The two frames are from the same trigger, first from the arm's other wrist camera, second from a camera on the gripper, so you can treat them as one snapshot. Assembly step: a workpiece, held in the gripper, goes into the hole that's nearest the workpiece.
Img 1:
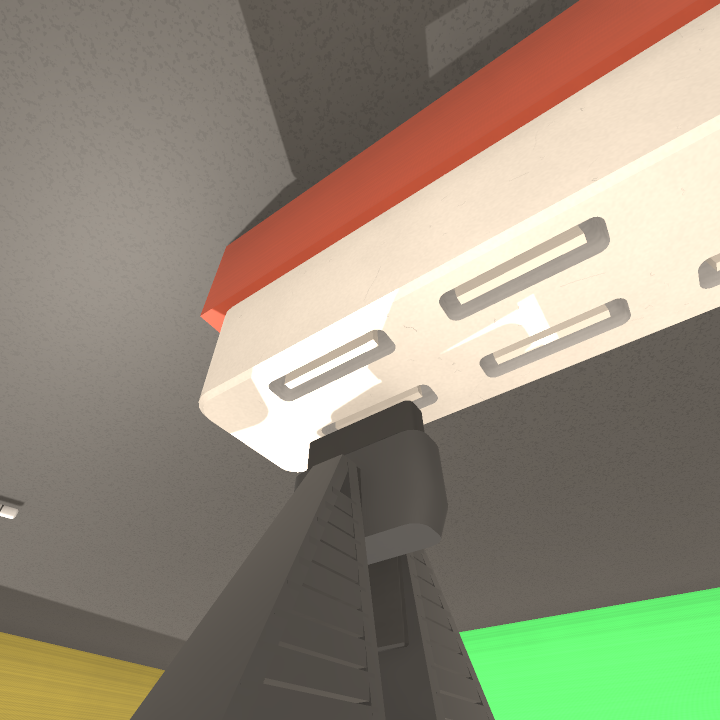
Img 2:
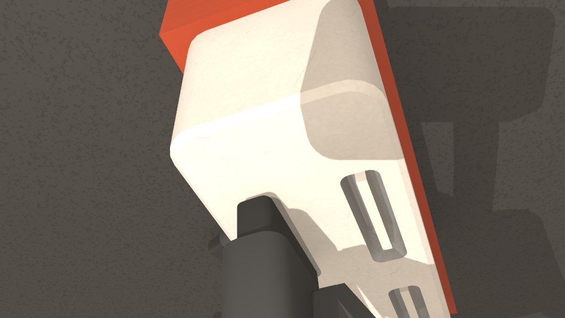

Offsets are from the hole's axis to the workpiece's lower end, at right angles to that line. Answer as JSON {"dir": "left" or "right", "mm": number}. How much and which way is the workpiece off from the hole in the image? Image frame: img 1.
{"dir": "left", "mm": 3.8}

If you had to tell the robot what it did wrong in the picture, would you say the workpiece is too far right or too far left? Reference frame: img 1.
I'd say it's too far left.

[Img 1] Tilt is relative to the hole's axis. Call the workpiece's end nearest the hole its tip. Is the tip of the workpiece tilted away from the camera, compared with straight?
Yes

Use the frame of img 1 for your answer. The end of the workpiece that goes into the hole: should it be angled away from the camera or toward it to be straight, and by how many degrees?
Toward the camera, 1.9°

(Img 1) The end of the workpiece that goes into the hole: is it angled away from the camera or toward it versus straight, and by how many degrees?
Away from the camera, 1.9°

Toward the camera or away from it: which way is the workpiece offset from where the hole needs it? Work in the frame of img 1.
Away
